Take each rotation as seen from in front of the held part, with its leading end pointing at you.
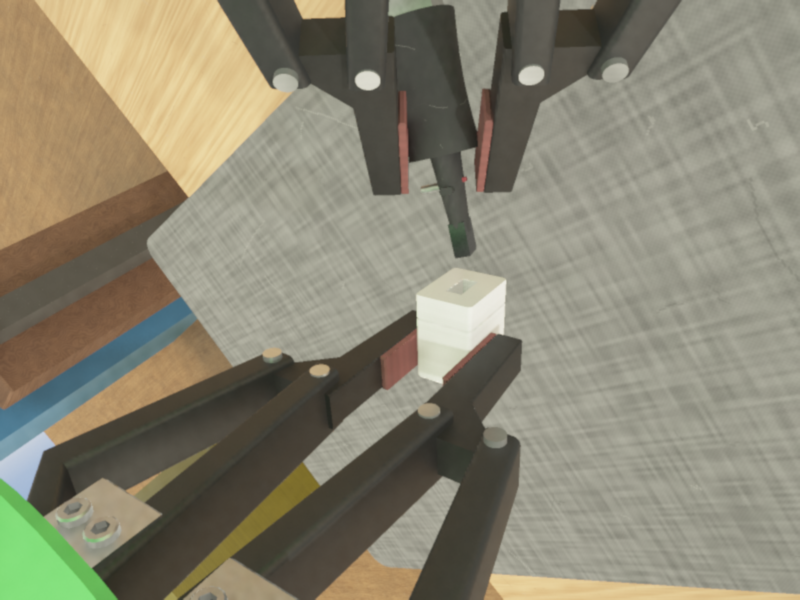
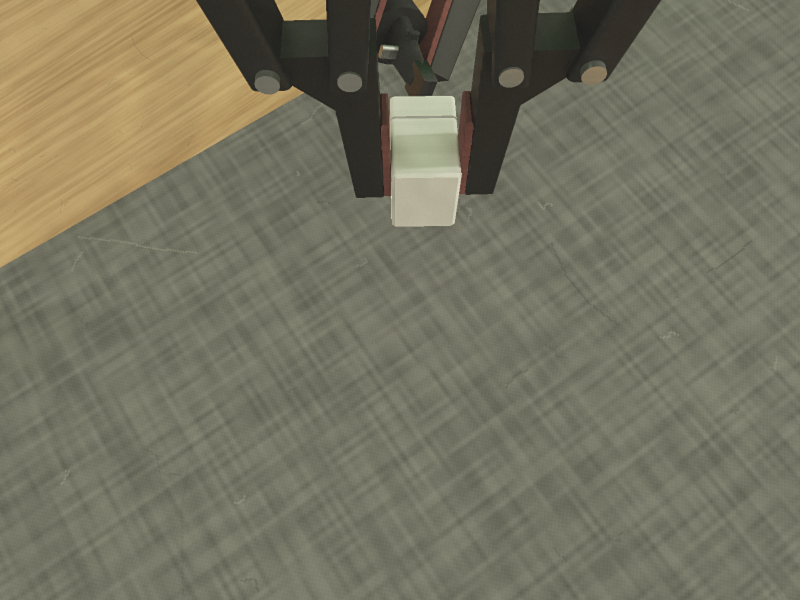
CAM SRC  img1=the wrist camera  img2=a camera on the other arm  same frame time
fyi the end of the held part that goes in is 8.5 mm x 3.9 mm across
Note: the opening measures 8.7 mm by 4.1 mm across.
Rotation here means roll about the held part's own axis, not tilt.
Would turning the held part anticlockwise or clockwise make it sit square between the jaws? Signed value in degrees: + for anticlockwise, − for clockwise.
-16
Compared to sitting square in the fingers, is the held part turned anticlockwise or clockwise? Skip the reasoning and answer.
Anticlockwise
